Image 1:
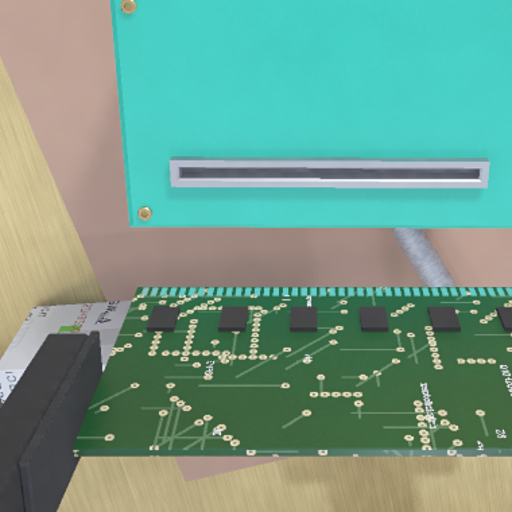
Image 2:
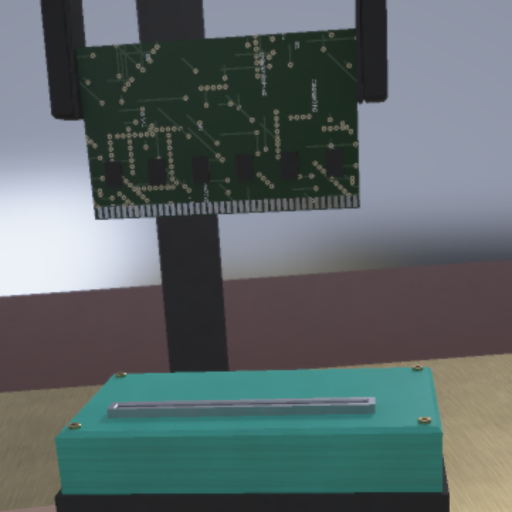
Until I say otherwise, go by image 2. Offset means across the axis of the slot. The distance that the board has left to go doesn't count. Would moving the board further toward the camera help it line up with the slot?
No

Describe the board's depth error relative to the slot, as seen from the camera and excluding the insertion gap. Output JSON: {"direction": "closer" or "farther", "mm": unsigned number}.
{"direction": "closer", "mm": 2.0}

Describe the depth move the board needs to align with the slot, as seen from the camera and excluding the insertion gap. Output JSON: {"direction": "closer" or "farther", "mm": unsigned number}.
{"direction": "farther", "mm": 2.0}
